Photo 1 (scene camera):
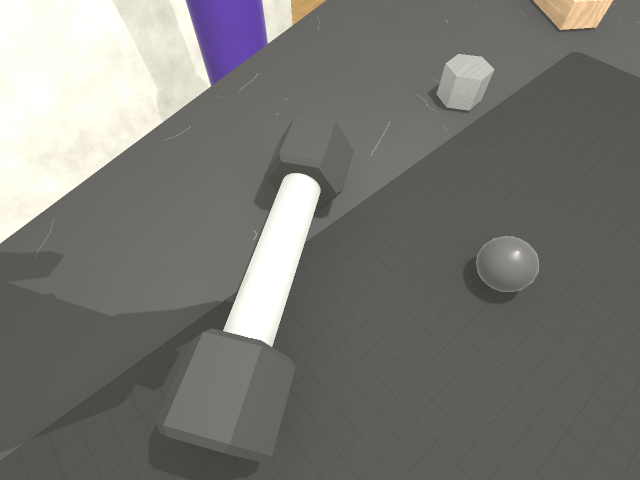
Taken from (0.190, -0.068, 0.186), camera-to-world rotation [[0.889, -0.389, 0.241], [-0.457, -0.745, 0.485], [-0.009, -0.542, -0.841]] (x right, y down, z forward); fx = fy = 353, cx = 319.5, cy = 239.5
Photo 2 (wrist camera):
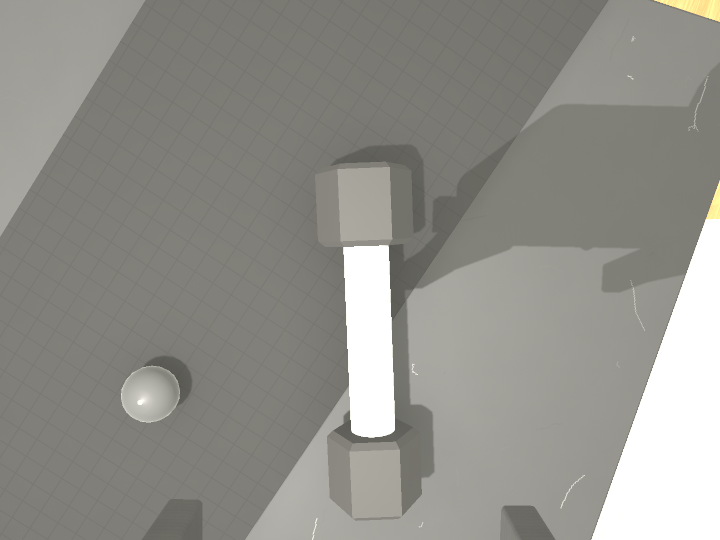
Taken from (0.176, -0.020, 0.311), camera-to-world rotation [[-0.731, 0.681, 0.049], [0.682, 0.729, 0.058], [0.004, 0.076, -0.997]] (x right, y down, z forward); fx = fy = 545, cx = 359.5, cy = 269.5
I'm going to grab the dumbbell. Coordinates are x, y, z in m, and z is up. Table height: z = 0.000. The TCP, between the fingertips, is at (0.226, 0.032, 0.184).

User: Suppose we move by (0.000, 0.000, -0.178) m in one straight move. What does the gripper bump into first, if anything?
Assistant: Nothing
